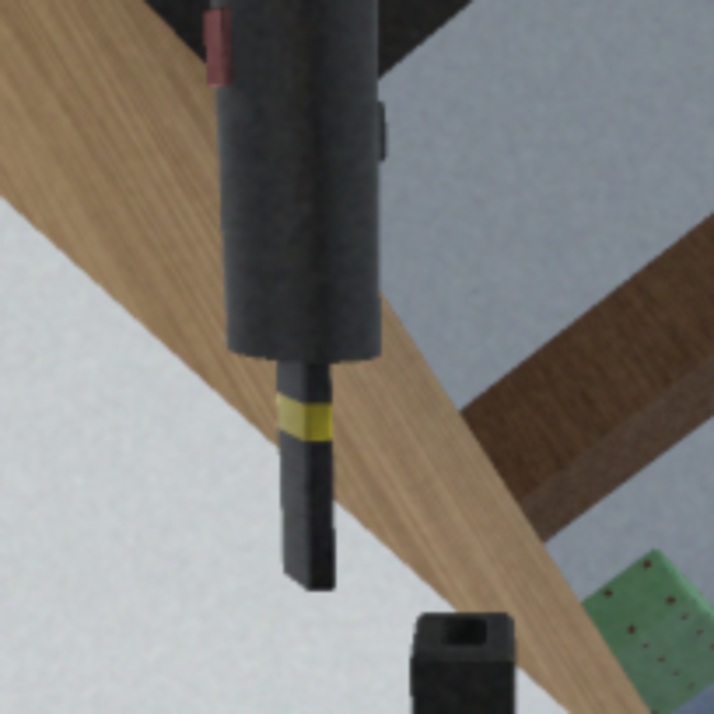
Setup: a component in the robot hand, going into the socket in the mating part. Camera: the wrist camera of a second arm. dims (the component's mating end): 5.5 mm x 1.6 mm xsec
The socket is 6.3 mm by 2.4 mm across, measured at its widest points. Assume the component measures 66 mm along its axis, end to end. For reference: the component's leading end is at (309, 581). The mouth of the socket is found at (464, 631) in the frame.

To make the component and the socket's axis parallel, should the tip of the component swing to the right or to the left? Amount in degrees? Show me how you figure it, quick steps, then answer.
Tip at (309, 581)
20 mm back along its center line: (298, 192)
If it were straight, that would be at (296, 192)
The difference has a component of 1.6 px to the right
At about 19.89 px/mm, that's 1.6 / 19.89 = 0.1 mm
Its rear end leans asin(0.1 / 20) = 0° that way
Answer: 0 deg

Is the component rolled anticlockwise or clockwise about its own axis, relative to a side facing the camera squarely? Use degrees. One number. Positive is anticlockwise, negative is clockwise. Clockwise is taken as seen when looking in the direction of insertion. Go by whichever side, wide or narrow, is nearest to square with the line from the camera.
16

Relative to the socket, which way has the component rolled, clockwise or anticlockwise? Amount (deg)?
anticlockwise, 21 deg

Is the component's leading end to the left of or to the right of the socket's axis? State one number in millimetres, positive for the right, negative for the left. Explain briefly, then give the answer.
Tip at (309, 581), socket at (464, 631)
Gap along the axis ≈ 2.8 mm
Pushed straight in, it lands at (310, 632)
Its miss has a component of 153.3 px to the left
Scale that way ≈ 18.42 px/mm
Offset = 153.3 / 18.42 = 8.3 mm
Answer: -8.3
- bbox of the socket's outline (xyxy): [441, 617, 486, 646]
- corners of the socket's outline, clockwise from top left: (443, 617), (486, 617), (485, 646), (441, 646)
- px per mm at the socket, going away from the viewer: 4.6
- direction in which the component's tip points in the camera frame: [0.00, 0.94, 0.33]
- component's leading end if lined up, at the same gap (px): (463, 580)
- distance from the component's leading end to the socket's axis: 8.3 mm
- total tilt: 0 deg
